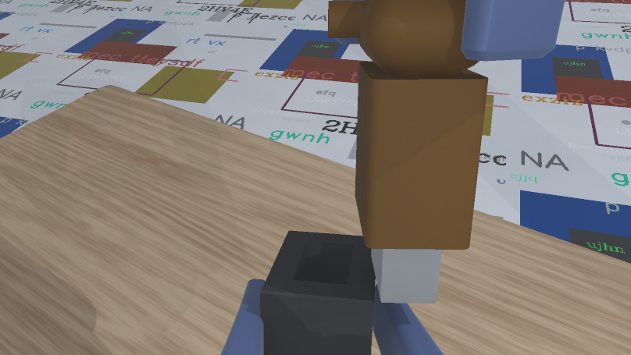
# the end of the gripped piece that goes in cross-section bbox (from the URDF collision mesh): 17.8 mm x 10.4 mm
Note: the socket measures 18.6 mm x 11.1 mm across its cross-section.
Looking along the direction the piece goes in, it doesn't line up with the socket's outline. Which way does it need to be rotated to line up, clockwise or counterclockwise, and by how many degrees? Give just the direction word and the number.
clockwise 8

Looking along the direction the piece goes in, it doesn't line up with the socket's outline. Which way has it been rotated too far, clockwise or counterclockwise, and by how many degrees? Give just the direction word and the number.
counterclockwise 8

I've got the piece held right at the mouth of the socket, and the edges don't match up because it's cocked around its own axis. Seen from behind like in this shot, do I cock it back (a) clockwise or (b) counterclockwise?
a

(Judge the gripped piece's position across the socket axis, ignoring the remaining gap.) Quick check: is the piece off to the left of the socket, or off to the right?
It's off to the right.

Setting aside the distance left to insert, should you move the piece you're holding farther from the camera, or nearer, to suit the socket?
Farther

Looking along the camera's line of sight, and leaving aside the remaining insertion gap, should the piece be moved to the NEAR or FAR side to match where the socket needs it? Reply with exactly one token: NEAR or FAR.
FAR

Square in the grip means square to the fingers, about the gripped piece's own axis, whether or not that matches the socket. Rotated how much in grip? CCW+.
-26°

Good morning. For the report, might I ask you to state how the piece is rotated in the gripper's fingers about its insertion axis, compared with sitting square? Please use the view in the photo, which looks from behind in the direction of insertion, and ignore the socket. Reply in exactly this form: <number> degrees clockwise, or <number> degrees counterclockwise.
26 degrees clockwise

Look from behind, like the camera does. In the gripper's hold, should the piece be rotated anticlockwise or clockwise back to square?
It should be rotated anticlockwise by 26 degrees.
